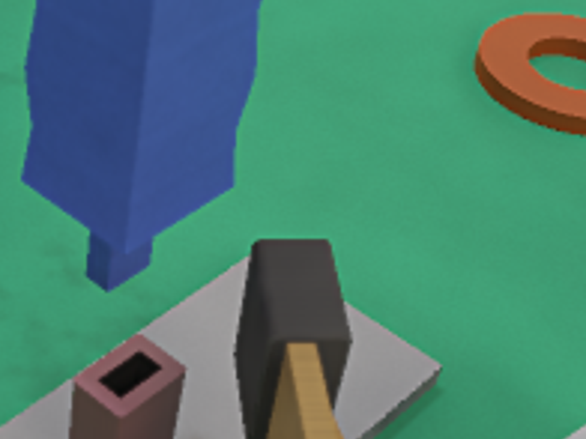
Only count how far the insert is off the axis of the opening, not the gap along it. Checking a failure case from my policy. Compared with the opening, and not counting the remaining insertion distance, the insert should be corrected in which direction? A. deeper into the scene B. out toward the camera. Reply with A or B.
B

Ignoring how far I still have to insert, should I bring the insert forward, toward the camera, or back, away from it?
I should bring it forward.

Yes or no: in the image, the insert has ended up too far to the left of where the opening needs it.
Yes

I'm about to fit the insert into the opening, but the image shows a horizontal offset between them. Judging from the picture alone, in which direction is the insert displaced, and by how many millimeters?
Left, 3 mm.

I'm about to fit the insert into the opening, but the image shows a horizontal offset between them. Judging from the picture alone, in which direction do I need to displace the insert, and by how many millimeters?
Right, 3 mm.
